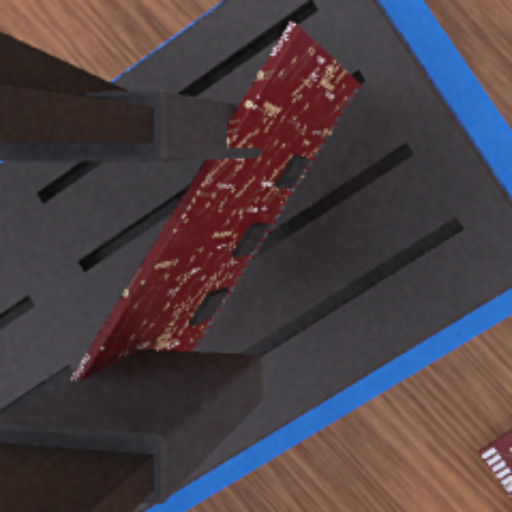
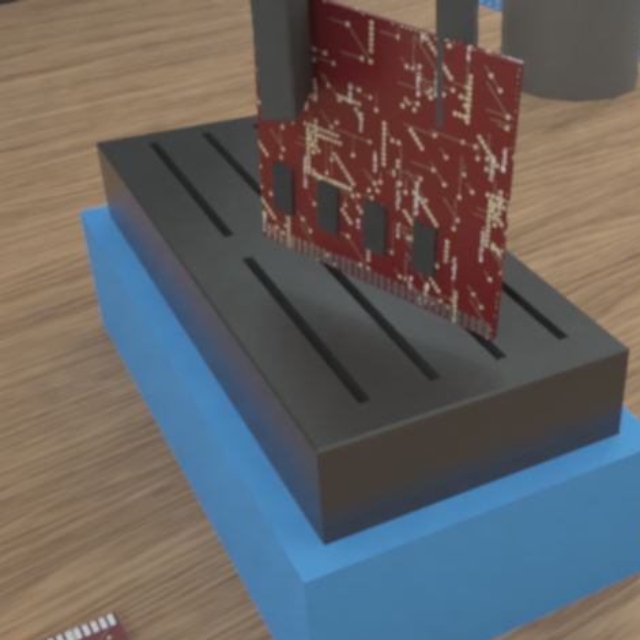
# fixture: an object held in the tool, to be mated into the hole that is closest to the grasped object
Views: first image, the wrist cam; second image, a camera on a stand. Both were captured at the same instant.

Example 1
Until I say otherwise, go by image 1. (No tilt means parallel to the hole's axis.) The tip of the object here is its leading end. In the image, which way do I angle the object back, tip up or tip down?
Tip up
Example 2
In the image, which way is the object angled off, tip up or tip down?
Tip down
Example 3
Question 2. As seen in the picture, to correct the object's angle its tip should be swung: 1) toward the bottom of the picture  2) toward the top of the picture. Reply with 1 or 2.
2
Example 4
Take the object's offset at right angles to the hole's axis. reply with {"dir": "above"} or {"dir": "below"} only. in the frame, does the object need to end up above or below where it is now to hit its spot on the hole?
{"dir": "below"}
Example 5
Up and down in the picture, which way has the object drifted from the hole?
Up
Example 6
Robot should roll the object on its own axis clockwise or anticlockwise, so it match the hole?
clockwise
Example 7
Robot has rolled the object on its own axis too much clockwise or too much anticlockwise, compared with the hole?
anticlockwise
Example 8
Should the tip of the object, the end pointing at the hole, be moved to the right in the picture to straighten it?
Yes
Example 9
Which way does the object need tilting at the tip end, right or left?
Right
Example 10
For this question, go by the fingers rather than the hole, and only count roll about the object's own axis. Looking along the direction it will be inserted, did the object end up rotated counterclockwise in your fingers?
No
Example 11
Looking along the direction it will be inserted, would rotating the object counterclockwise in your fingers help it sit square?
Yes
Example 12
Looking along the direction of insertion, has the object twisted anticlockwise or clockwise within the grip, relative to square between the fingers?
clockwise
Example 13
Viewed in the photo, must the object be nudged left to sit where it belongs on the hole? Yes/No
Yes
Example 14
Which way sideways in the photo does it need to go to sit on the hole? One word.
left
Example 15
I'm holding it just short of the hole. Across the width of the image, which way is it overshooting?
To the right.
